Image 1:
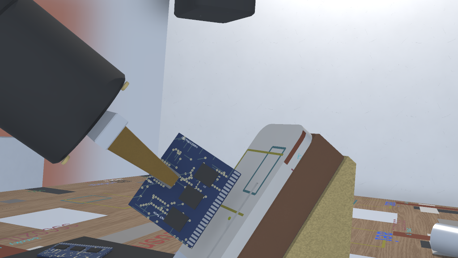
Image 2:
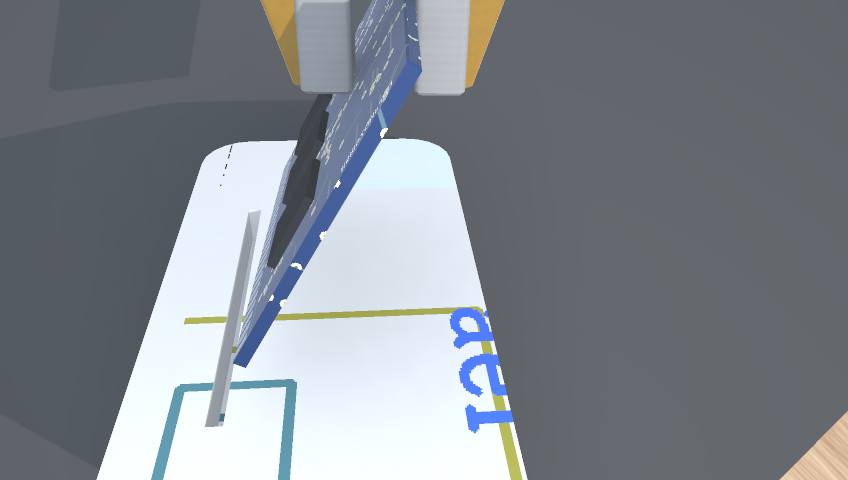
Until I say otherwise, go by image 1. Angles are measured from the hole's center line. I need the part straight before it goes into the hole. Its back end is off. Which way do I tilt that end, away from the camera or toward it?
Toward the camera.

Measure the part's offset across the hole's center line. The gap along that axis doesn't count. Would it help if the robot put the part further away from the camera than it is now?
No

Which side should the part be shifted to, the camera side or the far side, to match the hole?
The camera side, 5 mm.
